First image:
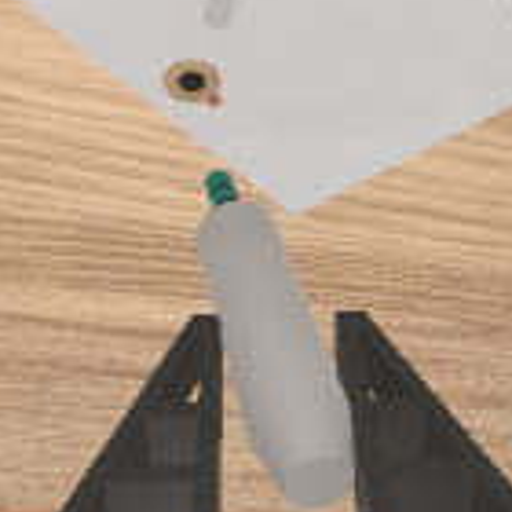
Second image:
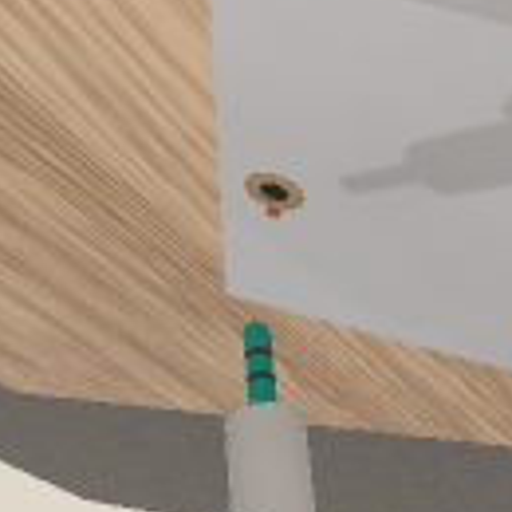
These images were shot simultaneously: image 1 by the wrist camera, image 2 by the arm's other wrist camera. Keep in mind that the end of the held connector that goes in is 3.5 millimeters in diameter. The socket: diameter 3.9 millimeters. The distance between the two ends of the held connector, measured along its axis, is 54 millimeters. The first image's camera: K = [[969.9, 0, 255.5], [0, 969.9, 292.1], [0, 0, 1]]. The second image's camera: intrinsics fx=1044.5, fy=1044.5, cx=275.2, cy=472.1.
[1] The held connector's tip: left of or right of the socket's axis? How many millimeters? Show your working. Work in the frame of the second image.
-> Tip at (256, 326), socket at (274, 191)
Gap along the axis ≈ 18.2 mm
Pushed straight in, it lands at (294, 206)
Its miss has a component of 23.7 px right
Scale that way ≈ 7.63 px/mm
Offset = 23.7 / 7.63 = 3.1 mm
Answer: Right, 3.1 mm

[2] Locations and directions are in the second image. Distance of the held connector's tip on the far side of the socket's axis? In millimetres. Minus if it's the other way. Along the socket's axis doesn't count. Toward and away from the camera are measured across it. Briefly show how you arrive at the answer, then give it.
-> The second image: tip at (256, 326), socket at (274, 191)
The first image: tip at (217, 179), socket at (192, 81)
Let g be the gap along the axis, d the offset away from the second image's camera, and s the offset to the right in the second image
s ≈ 3.1 mm
In the second image it looks 16.5 mm out along the axis: 0.86 g + 0.51 d - 0.01 s = 16.5
In the first image it looks 3.5 mm across the axis (right is positive): 0.57 d + 0.82 s = 3.5
Solving: g = 18.2 mm, d = 1.7 mm
Answer: +1.7

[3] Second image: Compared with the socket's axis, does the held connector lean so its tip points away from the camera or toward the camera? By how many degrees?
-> Away, 13°

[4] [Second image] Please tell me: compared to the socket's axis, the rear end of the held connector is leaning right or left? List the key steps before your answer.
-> Tip at (256, 326)
20 mm back along its center line: (269, 466)
If it were straight, that would be at (210, 471)
The difference has a component of 53.6 px right
At about 8.31 px/mm, that's 53.6 / 8.31 = 6.5 mm
Its rear end leans asin(6.5 / 20) = 19° that way, so its tip points left
Answer: Right
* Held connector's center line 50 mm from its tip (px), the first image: (307, 448)
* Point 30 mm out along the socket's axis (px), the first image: (189, 254)
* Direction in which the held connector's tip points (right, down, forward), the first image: [-0.19, -0.57, 0.80]
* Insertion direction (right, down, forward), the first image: [-0.02, -0.83, 0.56]
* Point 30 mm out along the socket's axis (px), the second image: (206, 398)
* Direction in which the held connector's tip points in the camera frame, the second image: [-0.08, -0.89, 0.44]
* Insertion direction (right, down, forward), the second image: [0.28, -0.92, 0.29]
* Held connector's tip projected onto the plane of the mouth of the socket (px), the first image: (217, 80)
